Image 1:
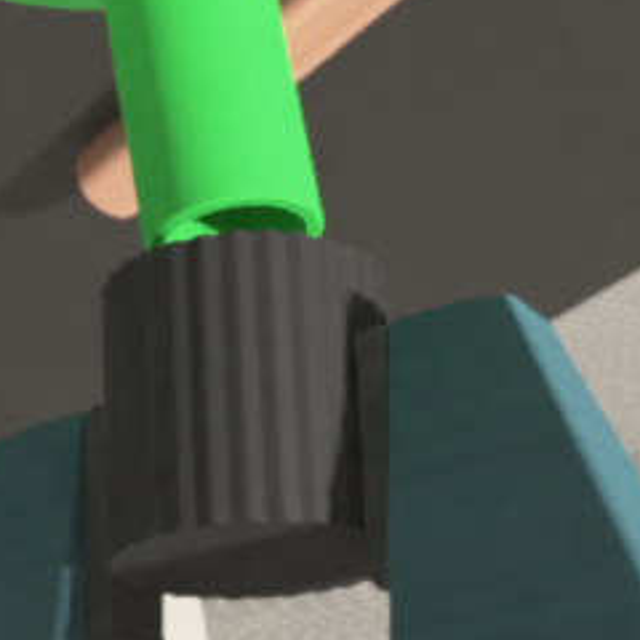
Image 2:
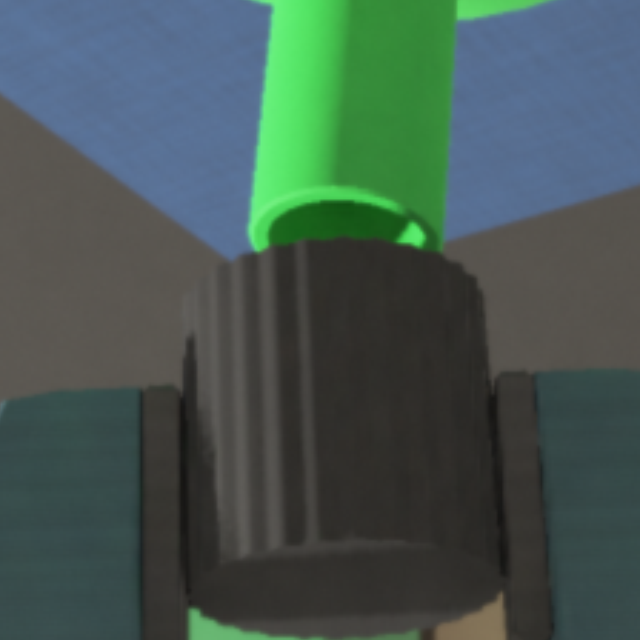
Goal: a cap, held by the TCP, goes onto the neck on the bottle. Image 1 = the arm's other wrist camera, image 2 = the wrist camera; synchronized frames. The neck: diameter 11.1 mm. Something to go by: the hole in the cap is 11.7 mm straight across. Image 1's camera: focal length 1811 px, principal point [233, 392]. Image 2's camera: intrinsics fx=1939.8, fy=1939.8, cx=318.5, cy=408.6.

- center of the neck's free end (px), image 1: [234, 241]
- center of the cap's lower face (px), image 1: [243, 291]
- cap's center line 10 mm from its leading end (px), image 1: [251, 448]
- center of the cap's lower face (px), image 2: [333, 308]
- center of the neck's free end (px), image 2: [346, 242]
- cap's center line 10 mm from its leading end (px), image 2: [340, 472]
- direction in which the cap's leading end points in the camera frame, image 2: [-0.04, -0.92, 0.40]
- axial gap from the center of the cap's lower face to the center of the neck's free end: 4 mm
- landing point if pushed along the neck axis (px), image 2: [338, 249]
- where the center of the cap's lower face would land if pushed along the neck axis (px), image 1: [233, 234]
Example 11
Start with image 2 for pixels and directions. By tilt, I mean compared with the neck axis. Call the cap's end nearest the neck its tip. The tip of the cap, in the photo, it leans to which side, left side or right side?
left
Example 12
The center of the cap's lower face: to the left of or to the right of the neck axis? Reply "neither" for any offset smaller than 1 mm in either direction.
neither
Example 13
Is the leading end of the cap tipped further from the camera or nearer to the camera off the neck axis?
nearer
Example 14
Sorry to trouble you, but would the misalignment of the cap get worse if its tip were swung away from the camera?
No
